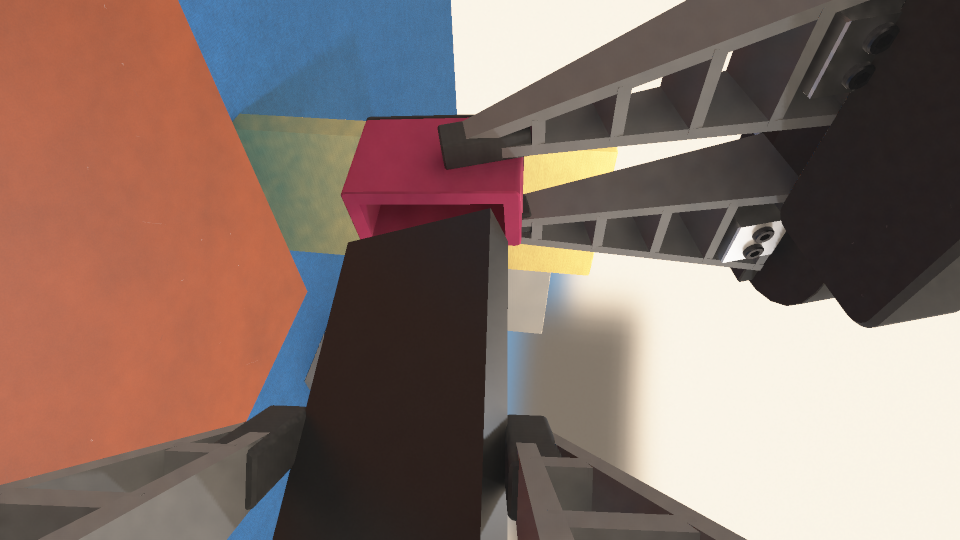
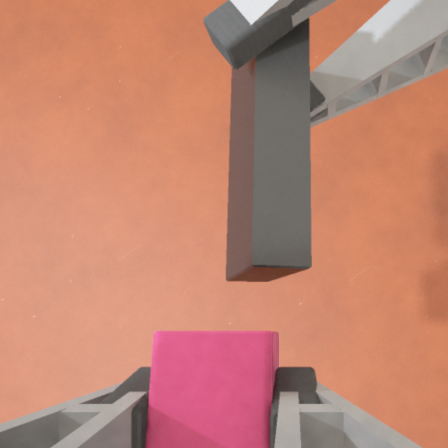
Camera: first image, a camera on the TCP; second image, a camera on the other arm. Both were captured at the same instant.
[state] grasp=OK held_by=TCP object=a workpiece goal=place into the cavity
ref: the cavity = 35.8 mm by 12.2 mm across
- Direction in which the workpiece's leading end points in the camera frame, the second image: [0.00, 0.98, -0.19]
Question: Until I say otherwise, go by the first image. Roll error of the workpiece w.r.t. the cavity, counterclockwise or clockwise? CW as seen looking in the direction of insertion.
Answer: Counterclockwise
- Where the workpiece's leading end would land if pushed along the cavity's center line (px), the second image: (260, 331)
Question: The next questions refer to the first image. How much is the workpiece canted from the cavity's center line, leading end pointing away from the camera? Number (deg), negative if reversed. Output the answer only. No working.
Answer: 1
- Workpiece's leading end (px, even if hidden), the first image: (427, 240)
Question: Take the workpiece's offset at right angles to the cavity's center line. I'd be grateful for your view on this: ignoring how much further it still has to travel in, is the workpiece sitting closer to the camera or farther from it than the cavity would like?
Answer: closer
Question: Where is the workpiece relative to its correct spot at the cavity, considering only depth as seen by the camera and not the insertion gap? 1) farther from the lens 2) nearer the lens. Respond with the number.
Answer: 2
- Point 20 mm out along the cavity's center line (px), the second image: (232, 241)
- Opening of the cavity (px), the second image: (229, 331)
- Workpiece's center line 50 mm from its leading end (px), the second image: (264, 69)
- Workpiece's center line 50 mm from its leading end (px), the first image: (397, 472)
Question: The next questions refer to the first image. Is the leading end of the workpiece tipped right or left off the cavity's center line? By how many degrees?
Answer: Left, 2°
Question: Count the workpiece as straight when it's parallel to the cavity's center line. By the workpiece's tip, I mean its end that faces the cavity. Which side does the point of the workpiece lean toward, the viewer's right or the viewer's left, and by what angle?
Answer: The viewer's left, 2°
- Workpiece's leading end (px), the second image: (261, 276)
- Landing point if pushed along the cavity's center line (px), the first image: (434, 202)
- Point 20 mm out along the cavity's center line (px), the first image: (422, 286)
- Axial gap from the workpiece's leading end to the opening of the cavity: 12 mm
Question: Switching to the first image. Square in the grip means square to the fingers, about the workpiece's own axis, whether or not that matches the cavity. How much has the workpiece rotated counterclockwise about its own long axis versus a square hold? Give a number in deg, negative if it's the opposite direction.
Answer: 22
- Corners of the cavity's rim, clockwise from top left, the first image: (359, 204), (503, 204), (505, 237), (372, 236)
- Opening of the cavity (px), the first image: (434, 221)
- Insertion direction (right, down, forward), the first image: [0.08, -0.81, 0.58]
